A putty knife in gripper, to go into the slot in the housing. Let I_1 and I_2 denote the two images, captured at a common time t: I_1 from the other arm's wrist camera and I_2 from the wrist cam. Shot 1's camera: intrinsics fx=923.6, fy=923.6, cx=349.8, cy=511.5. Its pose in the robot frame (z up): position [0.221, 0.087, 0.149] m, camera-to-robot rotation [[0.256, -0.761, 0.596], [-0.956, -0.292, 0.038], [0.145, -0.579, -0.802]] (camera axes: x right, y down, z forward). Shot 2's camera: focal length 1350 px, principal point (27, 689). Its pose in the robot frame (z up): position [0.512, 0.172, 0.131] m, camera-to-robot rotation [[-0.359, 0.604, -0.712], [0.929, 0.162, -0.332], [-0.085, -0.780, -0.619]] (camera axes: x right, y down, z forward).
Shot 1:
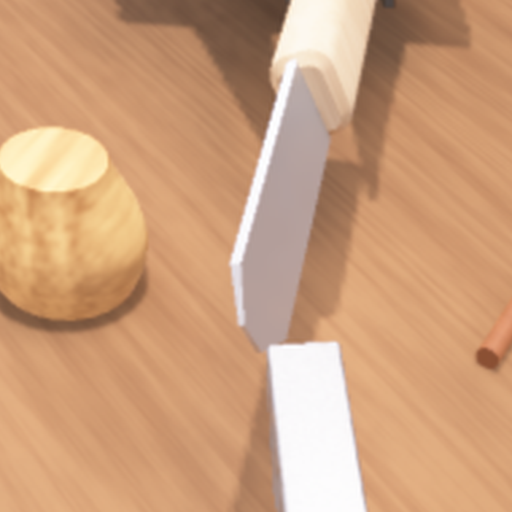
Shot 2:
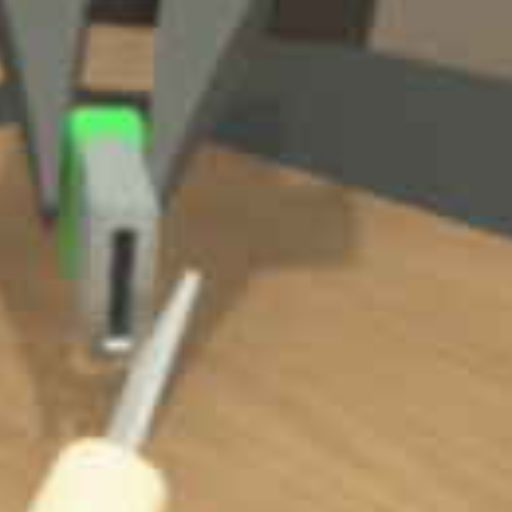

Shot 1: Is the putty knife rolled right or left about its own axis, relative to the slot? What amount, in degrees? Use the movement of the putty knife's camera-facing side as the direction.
left, 24°
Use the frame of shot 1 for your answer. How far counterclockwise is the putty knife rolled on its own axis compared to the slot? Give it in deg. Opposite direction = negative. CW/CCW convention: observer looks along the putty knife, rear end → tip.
-24
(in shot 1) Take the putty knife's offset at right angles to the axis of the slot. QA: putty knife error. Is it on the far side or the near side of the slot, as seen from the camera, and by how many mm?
Near side, 2.7 mm
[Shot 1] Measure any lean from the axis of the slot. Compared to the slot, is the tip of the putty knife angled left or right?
Left.
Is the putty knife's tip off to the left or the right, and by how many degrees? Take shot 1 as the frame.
The left, 14°
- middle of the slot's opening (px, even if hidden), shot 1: (303, 404)
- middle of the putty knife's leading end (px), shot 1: (250, 339)
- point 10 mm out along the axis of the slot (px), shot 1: (296, 356)
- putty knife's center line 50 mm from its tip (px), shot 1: (299, 145)
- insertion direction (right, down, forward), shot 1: [0.13, 0.82, -0.55]
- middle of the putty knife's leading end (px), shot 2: (173, 302)
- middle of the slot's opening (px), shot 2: (121, 288)
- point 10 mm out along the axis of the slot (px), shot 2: (126, 312)
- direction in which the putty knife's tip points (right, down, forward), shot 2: [0.22, -0.59, 0.78]
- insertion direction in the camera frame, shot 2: [-0.02, -0.61, 0.79]
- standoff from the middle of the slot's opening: 11.8 mm
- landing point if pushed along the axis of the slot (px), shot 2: (165, 274)
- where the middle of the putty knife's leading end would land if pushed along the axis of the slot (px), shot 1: (255, 397)
